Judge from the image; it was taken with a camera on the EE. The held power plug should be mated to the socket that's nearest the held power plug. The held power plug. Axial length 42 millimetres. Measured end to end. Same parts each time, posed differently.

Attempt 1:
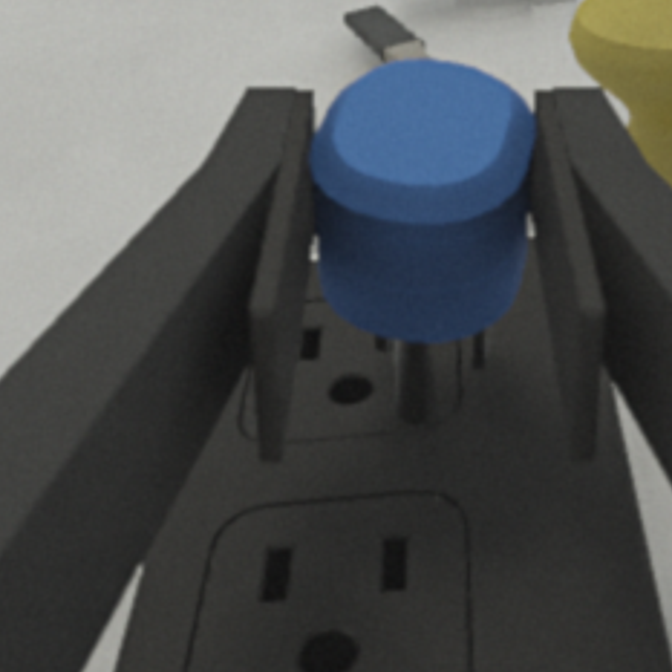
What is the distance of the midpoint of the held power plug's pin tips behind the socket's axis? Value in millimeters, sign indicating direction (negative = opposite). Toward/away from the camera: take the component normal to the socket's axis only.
-8
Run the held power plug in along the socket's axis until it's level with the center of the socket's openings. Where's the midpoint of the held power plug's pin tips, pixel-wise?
x=427, y=385

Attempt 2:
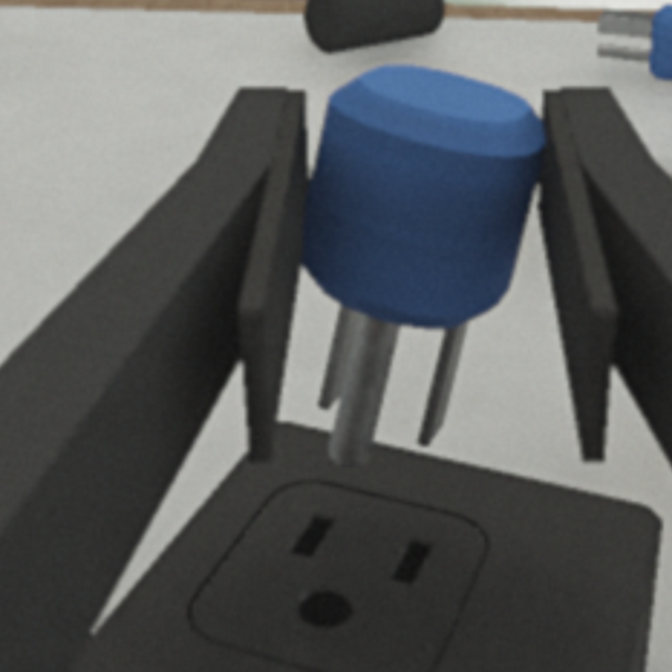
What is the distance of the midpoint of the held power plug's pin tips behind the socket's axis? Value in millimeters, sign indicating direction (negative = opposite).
+5
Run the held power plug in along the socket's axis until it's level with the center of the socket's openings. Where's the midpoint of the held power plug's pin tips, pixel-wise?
x=361, y=546

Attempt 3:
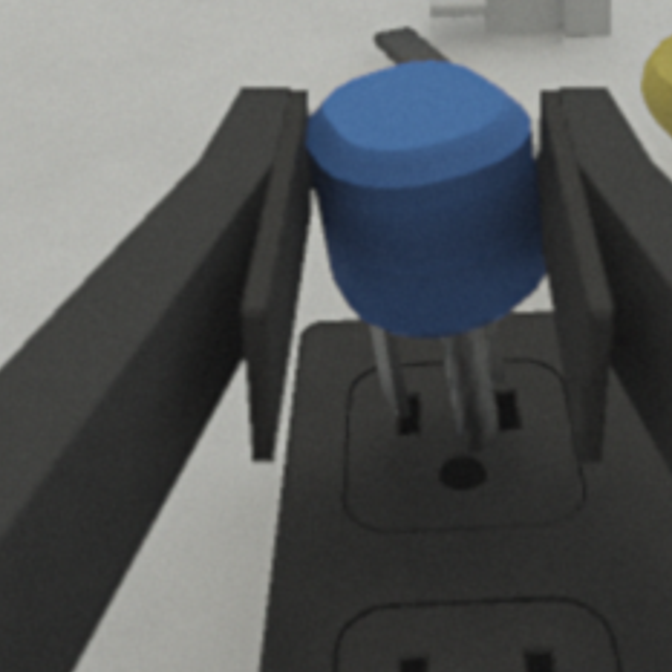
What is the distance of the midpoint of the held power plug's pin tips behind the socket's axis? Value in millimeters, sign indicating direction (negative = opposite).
-2
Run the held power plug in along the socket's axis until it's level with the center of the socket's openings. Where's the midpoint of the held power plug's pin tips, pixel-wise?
x=460, y=450

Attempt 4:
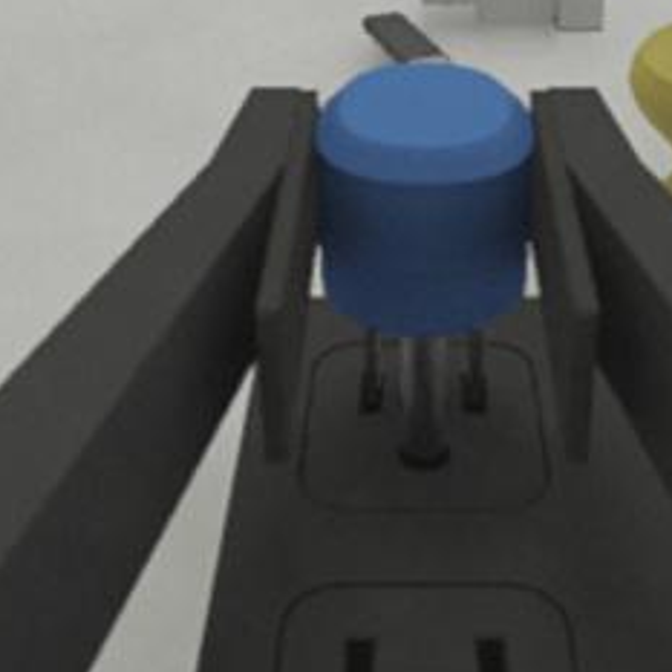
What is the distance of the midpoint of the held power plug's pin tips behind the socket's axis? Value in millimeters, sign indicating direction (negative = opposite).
0
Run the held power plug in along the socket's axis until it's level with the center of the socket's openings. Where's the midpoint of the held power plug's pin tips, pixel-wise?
x=423, y=418

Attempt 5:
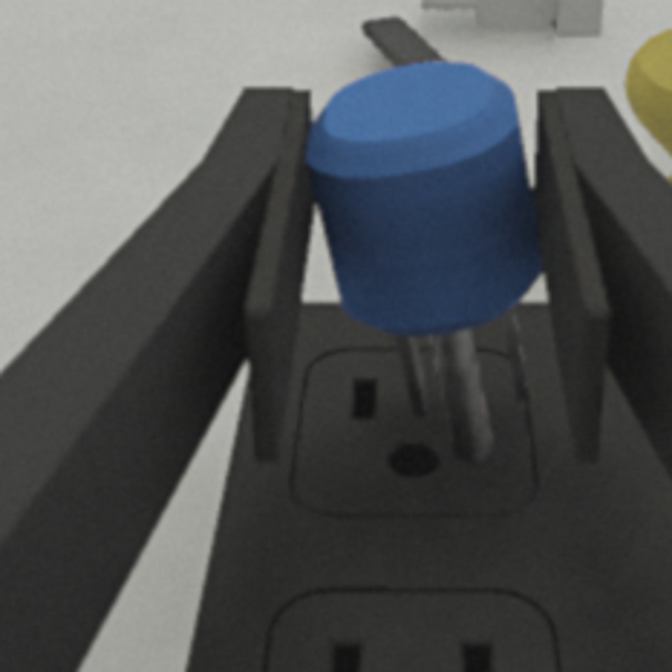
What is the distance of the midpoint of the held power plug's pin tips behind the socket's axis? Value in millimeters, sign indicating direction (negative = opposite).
-3
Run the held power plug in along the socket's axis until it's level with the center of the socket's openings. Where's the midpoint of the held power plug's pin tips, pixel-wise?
x=472, y=440

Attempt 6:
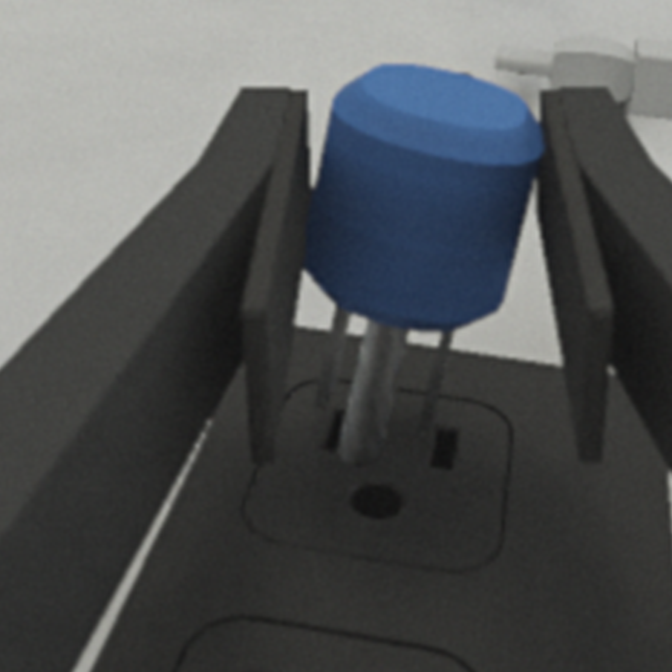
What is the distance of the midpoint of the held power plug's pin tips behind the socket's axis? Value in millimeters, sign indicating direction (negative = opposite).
+2
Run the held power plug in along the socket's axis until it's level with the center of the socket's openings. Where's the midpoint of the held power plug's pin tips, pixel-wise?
x=365, y=450

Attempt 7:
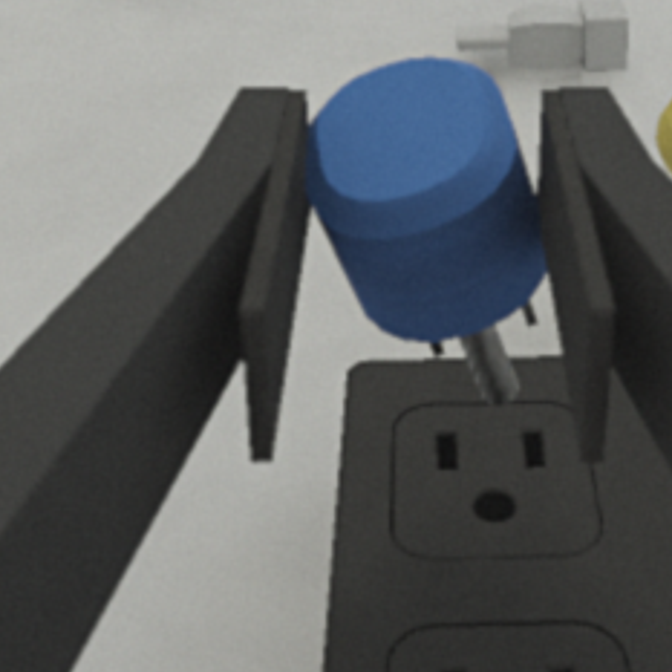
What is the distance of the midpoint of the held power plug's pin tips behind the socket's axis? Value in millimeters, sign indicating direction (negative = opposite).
-6
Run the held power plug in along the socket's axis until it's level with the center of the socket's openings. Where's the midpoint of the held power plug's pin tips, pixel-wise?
x=491, y=506

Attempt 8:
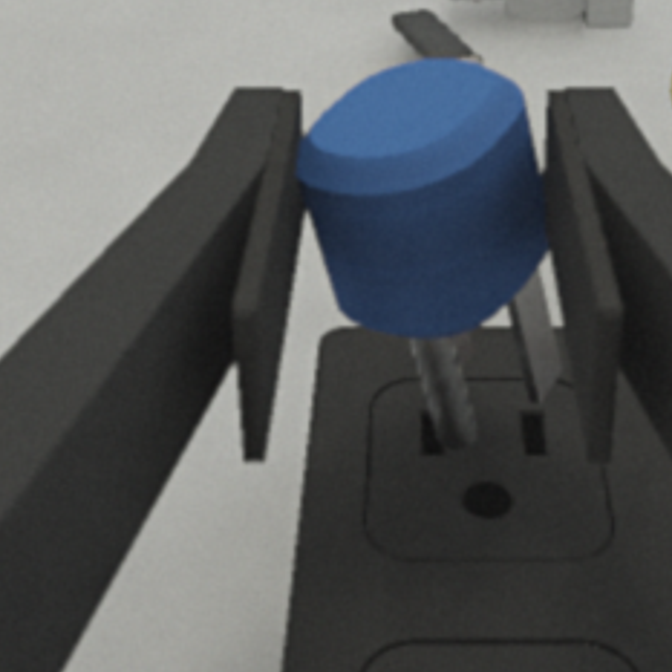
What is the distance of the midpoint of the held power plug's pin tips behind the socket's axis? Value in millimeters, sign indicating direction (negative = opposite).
+3
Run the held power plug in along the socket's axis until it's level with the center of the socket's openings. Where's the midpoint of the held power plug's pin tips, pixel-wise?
x=480, y=442
